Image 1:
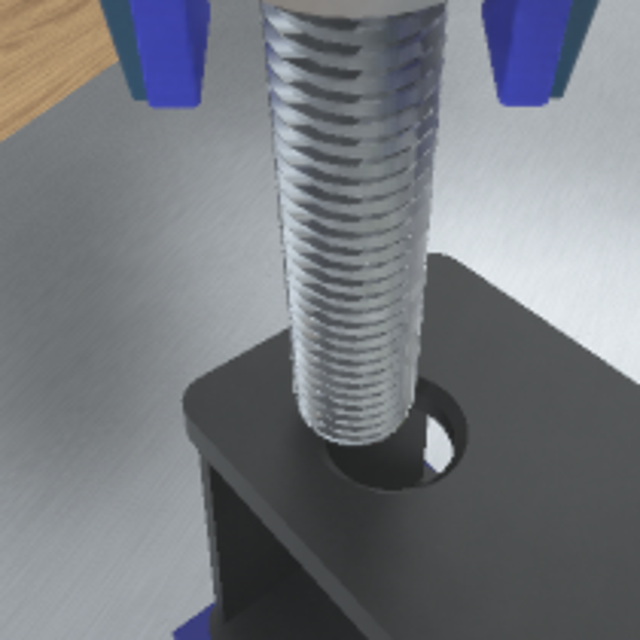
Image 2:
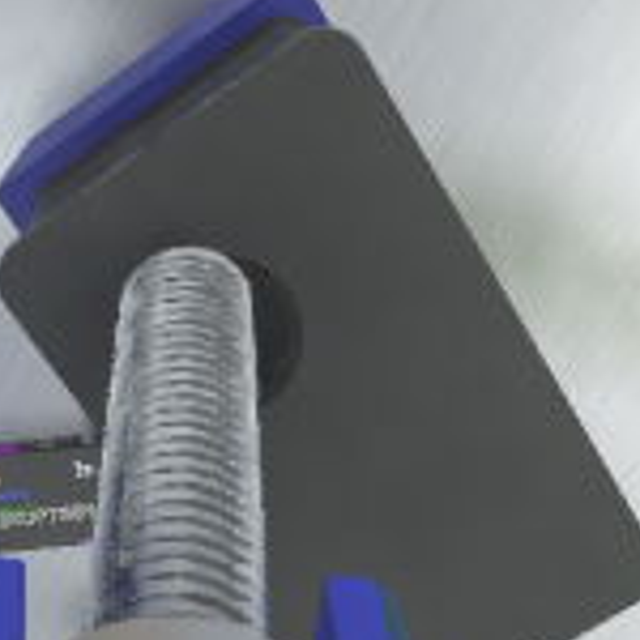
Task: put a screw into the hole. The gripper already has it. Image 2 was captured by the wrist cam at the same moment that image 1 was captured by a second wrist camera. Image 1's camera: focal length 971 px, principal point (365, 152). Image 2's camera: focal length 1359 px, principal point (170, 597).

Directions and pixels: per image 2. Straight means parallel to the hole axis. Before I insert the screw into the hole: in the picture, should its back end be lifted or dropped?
Lifted
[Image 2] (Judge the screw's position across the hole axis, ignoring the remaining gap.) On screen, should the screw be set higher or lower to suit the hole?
lower
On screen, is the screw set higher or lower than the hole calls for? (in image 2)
higher
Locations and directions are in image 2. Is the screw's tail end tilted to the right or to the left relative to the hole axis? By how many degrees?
2 degrees left
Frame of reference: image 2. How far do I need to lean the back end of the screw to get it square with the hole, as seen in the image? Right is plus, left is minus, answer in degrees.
2°
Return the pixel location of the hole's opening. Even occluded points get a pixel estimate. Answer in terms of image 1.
(390, 427)
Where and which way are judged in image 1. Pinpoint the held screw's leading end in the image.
(354, 393)
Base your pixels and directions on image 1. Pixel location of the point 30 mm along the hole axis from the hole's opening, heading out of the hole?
(397, 286)
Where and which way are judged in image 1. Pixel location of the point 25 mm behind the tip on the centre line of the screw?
(354, 307)
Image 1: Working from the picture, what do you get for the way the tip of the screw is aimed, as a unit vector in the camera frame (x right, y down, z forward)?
[-0.01, 0.68, 0.73]
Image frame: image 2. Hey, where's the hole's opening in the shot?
(220, 339)
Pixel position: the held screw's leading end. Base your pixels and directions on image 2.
(187, 305)
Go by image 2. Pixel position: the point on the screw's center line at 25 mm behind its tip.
(184, 390)
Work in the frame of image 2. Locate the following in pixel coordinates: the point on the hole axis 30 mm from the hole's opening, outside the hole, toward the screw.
(232, 395)
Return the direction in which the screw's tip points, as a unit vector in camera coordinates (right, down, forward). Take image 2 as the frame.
[0.02, -0.62, 0.78]
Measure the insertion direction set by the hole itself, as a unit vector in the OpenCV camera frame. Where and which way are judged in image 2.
[-0.02, -0.42, 0.91]
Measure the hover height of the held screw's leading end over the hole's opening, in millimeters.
2.3
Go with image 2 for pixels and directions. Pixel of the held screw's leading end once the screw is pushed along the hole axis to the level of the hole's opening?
(187, 302)
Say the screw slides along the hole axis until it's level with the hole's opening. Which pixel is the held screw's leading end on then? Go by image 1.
(354, 403)
